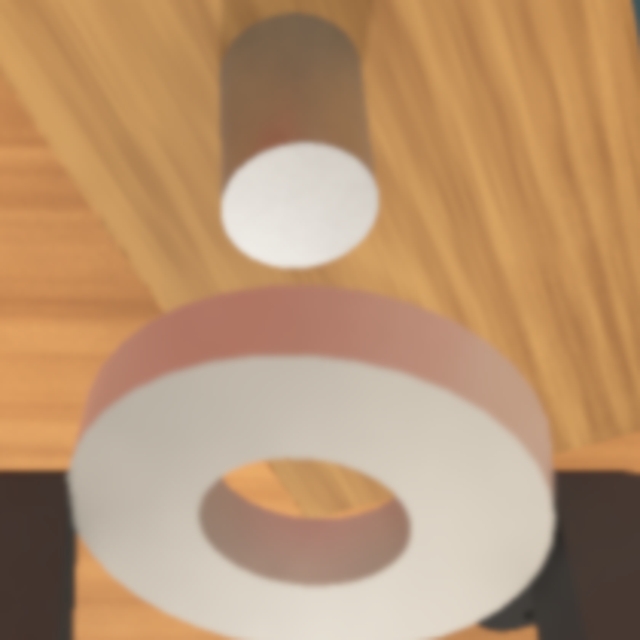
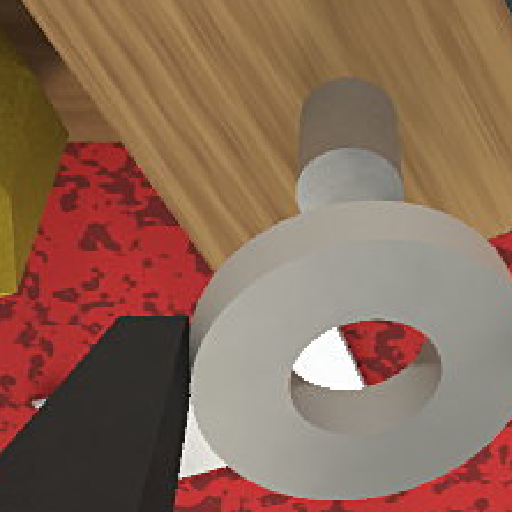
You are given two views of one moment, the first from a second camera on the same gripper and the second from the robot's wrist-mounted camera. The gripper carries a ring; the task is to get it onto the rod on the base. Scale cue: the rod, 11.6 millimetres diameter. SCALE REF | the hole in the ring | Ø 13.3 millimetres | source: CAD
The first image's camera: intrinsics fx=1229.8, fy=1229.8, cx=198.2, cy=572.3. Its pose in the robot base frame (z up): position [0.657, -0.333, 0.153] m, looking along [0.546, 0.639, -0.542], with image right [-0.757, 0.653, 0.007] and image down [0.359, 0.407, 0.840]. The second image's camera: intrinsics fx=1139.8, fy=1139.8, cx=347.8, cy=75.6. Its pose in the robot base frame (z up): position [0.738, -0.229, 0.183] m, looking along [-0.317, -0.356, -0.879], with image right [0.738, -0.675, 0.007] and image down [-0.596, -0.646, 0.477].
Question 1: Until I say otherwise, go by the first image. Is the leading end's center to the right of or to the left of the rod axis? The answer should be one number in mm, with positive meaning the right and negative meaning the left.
-0.4
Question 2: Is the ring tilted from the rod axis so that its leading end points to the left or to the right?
right
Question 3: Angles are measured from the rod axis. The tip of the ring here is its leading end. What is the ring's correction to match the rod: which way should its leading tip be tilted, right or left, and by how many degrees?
Left, 8.1 degrees
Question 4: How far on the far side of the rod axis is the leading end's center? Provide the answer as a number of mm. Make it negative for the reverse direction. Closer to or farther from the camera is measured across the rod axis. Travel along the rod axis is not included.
+0.4
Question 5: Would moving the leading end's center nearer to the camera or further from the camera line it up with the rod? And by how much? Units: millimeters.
nearer, 0.4 mm
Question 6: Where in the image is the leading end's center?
(311, 456)
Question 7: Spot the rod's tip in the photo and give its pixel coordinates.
(299, 208)
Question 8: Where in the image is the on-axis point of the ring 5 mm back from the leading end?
(304, 518)
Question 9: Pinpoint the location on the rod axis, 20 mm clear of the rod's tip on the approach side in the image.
(315, 415)
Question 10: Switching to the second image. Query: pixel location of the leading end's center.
(355, 334)
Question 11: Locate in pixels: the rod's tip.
(349, 193)
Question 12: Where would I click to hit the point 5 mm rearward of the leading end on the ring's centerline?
(364, 374)
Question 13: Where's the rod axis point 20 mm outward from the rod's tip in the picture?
(351, 316)
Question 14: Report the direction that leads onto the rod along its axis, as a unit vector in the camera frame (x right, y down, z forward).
[-0.01, -0.48, 0.88]
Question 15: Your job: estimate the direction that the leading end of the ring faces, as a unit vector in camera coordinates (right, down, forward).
[-0.15, -0.49, 0.86]
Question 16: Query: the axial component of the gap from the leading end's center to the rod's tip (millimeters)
23.1 mm
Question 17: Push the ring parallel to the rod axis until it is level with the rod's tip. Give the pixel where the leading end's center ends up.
(353, 189)
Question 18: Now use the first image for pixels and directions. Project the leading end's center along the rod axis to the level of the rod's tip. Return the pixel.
(294, 213)
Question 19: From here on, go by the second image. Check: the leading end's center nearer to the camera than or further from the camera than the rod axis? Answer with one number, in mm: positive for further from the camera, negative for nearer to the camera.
-0.5
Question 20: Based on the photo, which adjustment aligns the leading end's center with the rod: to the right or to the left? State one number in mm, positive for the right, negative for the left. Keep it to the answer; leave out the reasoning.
-0.4
